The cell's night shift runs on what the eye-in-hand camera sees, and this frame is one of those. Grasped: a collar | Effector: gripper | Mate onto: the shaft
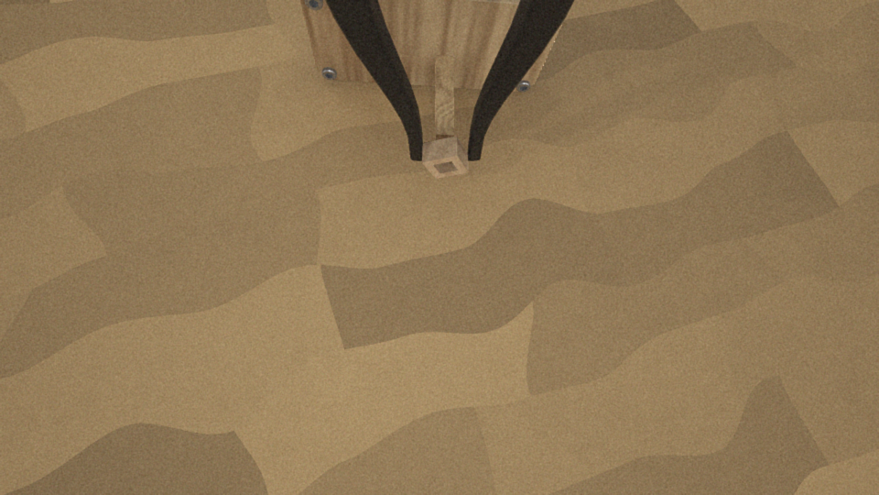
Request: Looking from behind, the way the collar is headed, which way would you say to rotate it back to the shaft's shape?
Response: Clockwise.

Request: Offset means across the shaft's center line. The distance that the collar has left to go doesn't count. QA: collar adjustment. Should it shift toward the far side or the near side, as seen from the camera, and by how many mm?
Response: Far side, 3.5 mm

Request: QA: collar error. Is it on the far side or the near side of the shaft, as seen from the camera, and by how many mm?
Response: Near side, 3.5 mm

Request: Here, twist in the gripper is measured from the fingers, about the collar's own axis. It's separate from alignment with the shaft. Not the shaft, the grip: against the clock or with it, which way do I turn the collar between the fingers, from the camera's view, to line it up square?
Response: with

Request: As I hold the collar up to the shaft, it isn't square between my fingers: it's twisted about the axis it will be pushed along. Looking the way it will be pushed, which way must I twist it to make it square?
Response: Clockwise
